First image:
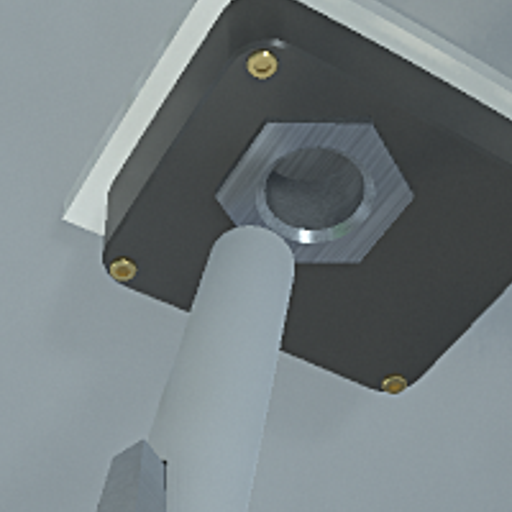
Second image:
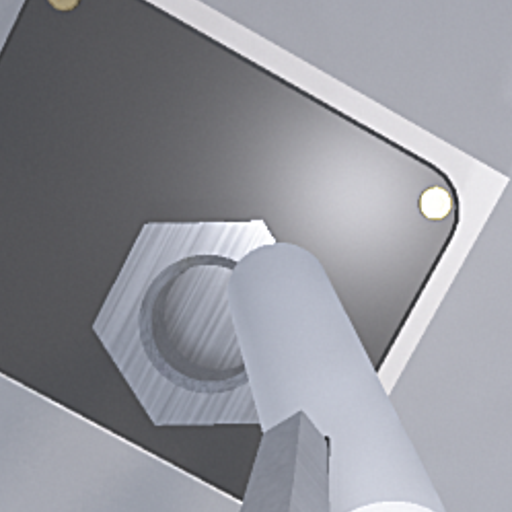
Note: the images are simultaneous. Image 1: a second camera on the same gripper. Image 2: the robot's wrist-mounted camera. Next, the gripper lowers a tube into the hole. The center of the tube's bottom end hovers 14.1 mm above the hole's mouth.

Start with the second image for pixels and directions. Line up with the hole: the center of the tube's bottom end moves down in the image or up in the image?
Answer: Down
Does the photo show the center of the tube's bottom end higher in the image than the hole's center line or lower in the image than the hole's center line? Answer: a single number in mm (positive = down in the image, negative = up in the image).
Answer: -6.3
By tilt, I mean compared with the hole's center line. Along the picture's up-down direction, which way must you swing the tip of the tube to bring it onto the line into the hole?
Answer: Downward
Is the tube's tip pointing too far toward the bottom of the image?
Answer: No
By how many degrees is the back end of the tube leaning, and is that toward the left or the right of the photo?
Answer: 9°, toward the right.
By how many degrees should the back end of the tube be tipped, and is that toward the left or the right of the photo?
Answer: 9°, toward the left.
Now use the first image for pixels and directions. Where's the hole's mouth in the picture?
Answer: [315, 196]
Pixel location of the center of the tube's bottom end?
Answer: [252, 264]
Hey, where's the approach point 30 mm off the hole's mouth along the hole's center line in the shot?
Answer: [328, 295]
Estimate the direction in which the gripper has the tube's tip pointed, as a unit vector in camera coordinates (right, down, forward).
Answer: [0.16, -0.61, 0.78]
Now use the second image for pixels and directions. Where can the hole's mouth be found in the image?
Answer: [208, 324]
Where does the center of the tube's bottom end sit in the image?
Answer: [278, 293]
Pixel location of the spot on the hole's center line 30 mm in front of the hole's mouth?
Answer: [187, 342]
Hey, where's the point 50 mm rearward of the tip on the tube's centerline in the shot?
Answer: [322, 407]
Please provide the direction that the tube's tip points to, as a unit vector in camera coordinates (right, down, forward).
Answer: [-0.16, -0.42, 0.89]
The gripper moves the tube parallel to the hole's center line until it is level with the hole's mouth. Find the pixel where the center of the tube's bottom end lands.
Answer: [282, 287]
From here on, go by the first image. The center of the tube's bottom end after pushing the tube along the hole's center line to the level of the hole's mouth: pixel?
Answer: [249, 220]
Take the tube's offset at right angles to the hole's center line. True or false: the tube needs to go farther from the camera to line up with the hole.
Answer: False
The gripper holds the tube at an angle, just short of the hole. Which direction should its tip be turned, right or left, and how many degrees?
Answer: Left, 7 degrees
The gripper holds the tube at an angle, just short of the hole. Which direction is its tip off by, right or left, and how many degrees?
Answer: Right, 7 degrees
